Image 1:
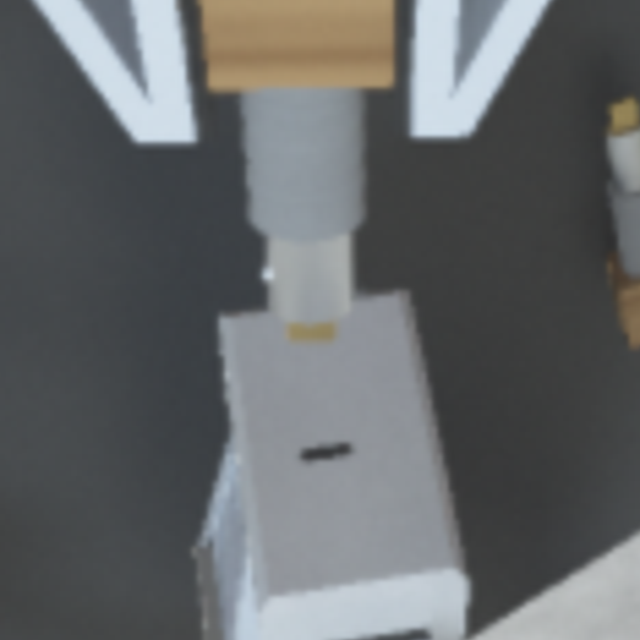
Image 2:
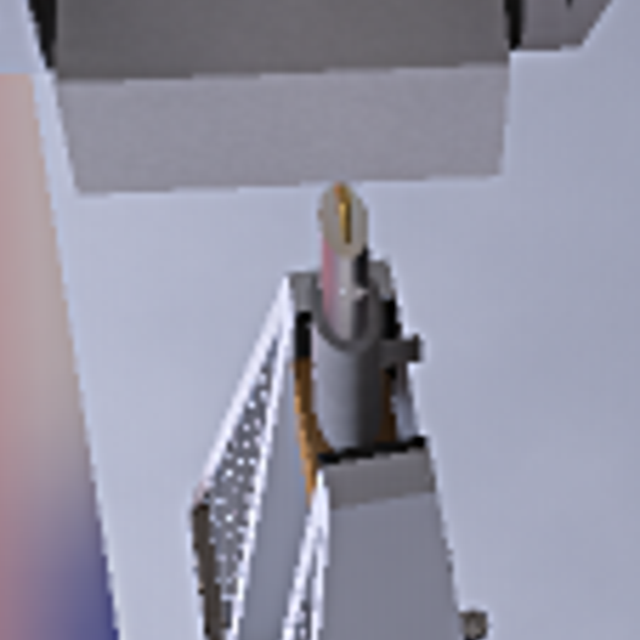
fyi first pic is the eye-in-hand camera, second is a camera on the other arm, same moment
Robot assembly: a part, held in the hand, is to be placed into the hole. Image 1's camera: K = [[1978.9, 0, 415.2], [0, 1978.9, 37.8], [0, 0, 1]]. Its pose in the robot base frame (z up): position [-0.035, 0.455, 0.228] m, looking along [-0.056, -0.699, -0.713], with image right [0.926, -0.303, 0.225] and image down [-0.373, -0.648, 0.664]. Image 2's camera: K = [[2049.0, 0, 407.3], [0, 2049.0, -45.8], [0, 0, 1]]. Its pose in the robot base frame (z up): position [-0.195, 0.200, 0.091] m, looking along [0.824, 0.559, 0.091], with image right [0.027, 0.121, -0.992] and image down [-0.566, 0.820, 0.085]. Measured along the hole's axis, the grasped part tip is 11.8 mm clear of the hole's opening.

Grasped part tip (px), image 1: (312, 338)
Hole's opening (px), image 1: (326, 452)
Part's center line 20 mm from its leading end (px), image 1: (307, 217)
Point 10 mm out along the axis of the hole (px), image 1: (324, 401)
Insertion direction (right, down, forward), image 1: [-0.02, 0.63, 0.77]
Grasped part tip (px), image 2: (342, 182)
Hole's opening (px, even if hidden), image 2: (269, 103)
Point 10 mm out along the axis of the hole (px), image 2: (274, 171)
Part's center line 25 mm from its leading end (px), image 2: (346, 324)
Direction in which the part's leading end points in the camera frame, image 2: [0.01, -0.62, -0.79]
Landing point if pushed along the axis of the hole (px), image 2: (341, 103)
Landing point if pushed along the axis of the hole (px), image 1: (314, 400)
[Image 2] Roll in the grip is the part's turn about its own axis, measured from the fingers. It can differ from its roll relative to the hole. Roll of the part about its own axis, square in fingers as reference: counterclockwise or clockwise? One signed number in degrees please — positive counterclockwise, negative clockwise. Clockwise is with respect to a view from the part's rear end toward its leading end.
0.0
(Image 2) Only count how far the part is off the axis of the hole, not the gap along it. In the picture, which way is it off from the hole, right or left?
right
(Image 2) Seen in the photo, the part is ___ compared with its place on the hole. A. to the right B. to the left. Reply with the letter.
A
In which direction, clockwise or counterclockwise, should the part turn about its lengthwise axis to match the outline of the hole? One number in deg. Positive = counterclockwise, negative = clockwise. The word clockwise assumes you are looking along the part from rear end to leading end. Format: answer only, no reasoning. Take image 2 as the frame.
7.6
